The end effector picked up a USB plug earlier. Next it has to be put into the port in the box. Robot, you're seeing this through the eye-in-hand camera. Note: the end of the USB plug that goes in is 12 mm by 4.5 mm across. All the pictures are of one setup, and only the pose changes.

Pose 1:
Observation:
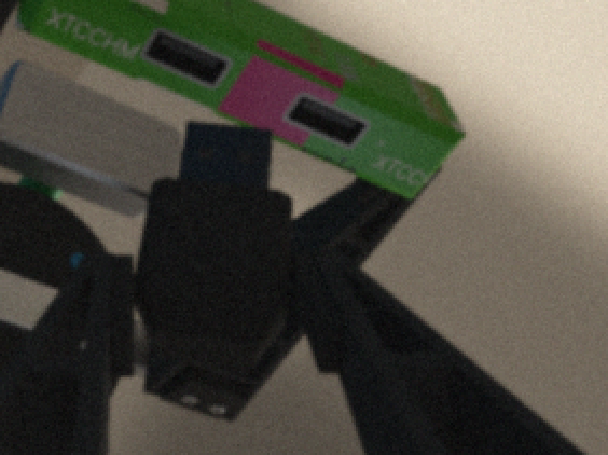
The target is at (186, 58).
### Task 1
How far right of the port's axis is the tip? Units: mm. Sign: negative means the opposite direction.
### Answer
4.6
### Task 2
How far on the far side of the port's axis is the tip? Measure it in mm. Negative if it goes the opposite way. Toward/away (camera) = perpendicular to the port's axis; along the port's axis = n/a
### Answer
3.6
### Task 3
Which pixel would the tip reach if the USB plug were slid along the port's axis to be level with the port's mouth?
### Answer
(219, 74)
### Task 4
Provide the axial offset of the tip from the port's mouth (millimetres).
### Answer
15.9 mm

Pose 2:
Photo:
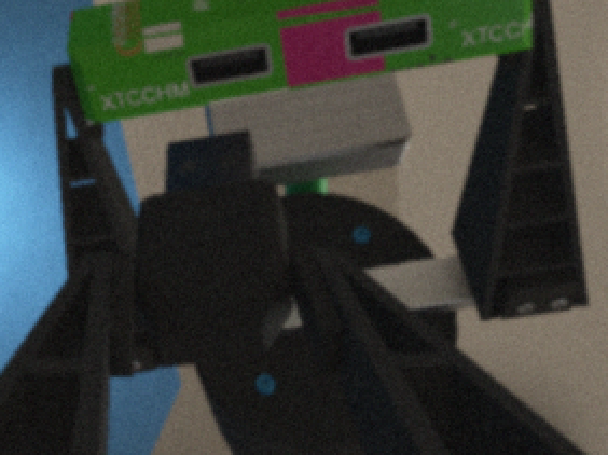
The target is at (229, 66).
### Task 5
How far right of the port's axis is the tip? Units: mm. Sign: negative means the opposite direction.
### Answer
-4.7
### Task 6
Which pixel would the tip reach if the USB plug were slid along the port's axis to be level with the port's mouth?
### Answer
(200, 67)
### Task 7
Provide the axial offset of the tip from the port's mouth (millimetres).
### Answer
21.5 mm

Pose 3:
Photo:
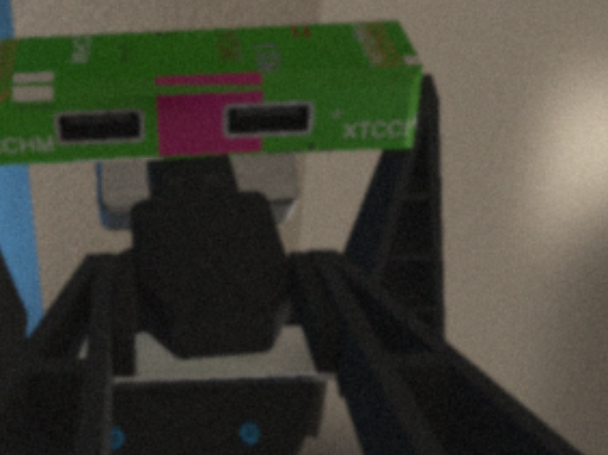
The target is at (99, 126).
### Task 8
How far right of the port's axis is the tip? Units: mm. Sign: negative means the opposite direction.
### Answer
12.9
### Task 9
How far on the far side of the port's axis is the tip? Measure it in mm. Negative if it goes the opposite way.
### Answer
1.4
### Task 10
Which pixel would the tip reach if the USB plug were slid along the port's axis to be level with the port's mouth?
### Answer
(184, 132)
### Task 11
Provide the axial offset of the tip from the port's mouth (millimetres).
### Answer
9.2 mm

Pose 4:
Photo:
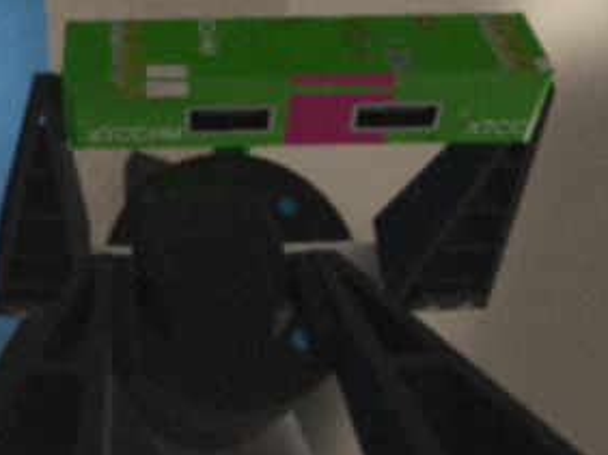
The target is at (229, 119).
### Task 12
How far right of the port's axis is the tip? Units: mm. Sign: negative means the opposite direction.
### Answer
-7.2
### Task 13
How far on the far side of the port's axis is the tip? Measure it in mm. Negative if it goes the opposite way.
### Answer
0.4
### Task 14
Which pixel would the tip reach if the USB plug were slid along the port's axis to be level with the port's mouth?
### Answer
(183, 125)
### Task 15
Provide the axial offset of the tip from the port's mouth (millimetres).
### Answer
12.0 mm

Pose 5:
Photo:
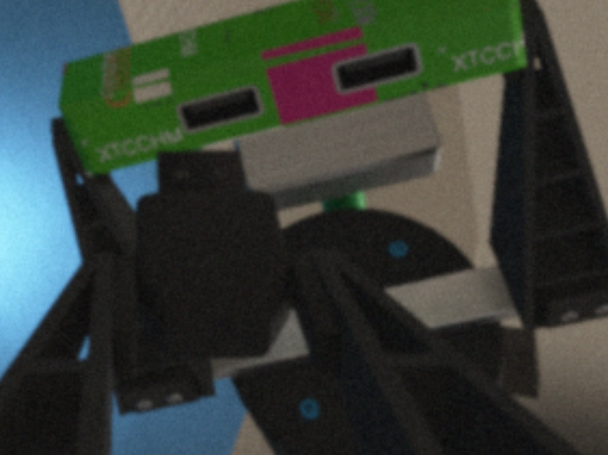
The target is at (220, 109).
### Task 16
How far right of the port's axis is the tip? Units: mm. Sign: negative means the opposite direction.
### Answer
-4.2
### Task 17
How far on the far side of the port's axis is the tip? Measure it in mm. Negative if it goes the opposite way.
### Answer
-3.6
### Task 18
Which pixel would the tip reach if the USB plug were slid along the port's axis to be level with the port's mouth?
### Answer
(192, 93)
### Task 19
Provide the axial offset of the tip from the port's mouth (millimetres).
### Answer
18.1 mm

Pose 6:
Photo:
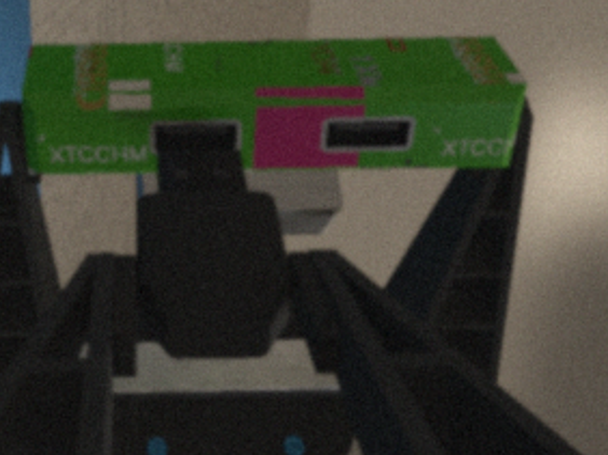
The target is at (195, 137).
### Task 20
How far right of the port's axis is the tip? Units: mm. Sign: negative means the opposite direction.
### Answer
0.0
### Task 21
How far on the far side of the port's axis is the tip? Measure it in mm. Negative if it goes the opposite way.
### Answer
0.0
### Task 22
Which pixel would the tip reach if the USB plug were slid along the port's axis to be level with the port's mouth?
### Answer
(195, 137)
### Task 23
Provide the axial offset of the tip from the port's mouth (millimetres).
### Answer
5.9 mm

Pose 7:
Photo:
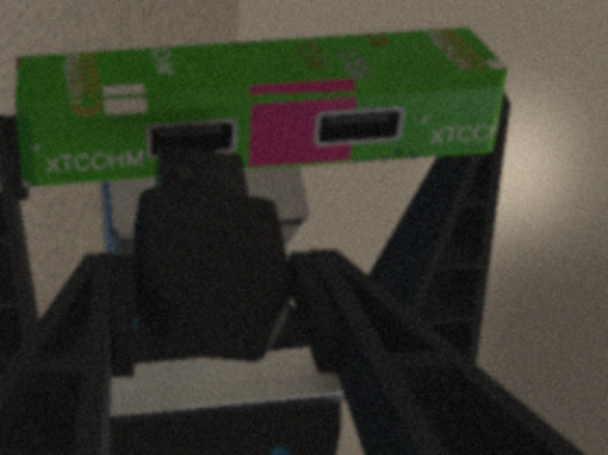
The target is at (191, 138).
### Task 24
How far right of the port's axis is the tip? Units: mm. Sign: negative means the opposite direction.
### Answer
0.0
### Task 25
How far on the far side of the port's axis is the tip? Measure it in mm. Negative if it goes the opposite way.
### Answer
0.0
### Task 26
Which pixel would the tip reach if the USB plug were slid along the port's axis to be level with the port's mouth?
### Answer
(191, 139)
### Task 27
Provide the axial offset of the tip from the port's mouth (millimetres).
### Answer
5.8 mm

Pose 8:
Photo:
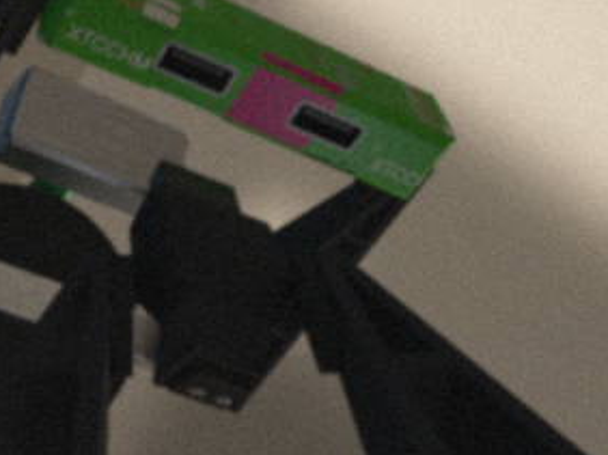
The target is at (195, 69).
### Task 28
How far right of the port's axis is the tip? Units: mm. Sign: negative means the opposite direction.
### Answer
-2.7
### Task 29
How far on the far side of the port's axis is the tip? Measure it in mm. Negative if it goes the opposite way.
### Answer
4.7
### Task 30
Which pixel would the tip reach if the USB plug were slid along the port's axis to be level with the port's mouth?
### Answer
(182, 94)
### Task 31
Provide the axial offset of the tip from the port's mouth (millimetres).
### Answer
23.8 mm
